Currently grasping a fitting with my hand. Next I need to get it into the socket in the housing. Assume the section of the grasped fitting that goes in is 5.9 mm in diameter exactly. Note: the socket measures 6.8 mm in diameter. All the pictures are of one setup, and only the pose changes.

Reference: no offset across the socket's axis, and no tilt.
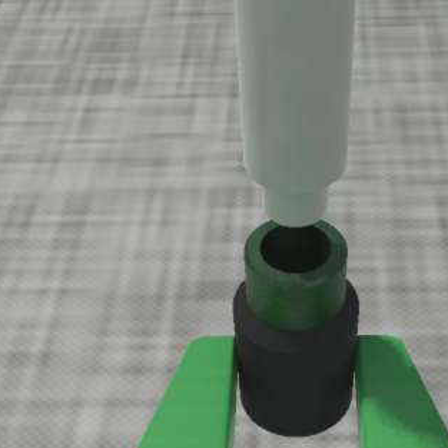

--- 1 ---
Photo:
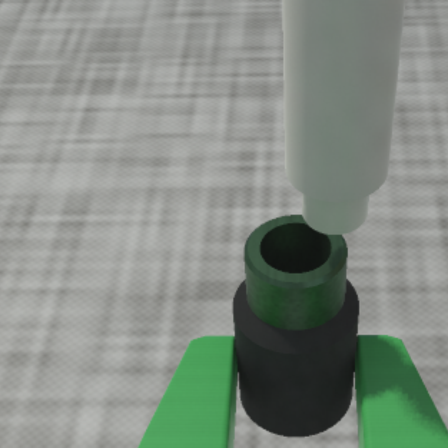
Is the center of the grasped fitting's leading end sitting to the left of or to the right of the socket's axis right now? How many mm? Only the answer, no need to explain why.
3.5 mm right
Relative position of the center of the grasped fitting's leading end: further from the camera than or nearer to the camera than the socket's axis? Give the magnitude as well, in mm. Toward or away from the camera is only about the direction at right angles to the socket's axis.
0.2 mm nearer
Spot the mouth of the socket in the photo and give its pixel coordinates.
(295, 247)
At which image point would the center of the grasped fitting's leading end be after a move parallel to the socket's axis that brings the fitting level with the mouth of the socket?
(333, 249)

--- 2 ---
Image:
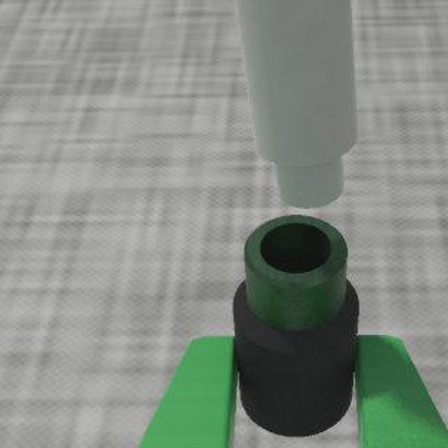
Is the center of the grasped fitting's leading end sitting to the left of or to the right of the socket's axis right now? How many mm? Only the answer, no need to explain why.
1.4 mm right
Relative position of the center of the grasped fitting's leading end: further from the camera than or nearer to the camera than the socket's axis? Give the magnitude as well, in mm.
0.7 mm further
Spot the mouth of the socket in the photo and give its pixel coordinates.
(295, 247)
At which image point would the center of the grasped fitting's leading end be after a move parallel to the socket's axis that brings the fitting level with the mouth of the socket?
(310, 242)

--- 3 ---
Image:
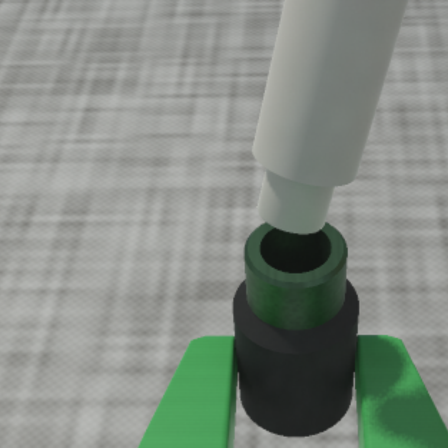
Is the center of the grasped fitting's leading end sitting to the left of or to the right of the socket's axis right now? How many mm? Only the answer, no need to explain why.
0.4 mm left
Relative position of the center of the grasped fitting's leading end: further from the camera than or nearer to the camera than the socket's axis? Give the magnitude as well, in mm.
3.8 mm nearer
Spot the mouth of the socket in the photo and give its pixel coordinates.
(295, 247)
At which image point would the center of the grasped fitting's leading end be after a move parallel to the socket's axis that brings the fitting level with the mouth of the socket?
(291, 276)

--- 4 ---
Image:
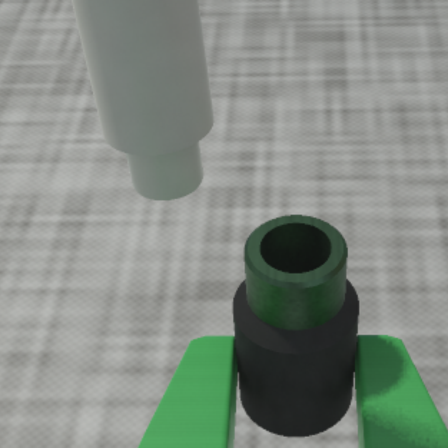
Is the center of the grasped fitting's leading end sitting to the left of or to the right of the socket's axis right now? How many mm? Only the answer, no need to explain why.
10.7 mm left
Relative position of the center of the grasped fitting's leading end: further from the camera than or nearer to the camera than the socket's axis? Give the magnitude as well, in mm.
2.3 mm nearer
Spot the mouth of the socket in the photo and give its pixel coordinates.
(295, 247)
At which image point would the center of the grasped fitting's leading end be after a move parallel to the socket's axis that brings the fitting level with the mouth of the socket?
(181, 273)

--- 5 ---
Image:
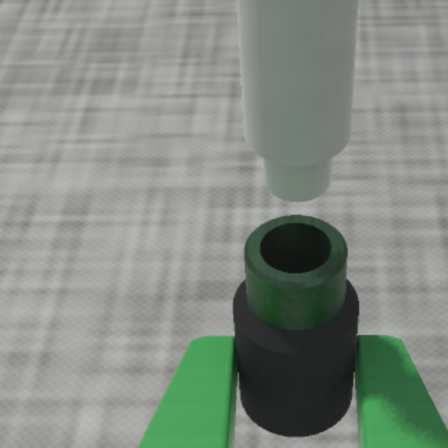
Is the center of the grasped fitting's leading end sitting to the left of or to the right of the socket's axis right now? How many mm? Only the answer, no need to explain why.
0.2 mm right
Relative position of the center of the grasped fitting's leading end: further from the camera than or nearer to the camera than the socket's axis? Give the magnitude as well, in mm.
0.0 mm
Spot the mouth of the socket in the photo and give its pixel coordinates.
(295, 247)
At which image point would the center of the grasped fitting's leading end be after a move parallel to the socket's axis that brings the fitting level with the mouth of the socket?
(297, 247)

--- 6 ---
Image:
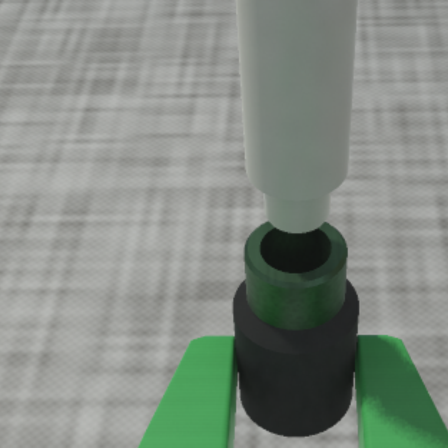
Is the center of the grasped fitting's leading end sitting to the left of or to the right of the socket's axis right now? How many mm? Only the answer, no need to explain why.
0.1 mm right
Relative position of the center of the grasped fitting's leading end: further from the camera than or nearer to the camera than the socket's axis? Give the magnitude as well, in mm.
0.0 mm
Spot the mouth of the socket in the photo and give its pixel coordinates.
(295, 247)
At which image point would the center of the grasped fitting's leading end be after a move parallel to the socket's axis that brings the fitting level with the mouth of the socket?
(297, 247)

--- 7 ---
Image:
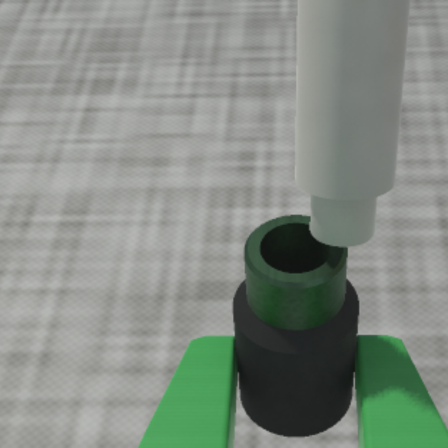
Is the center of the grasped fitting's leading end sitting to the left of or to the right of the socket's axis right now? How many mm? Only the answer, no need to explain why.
4.3 mm right
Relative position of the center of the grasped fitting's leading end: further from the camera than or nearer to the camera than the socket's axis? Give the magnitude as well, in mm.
0.3 mm nearer
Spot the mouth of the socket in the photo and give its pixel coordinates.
(295, 247)
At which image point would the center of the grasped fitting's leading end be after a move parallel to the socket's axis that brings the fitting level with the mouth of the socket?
(341, 250)
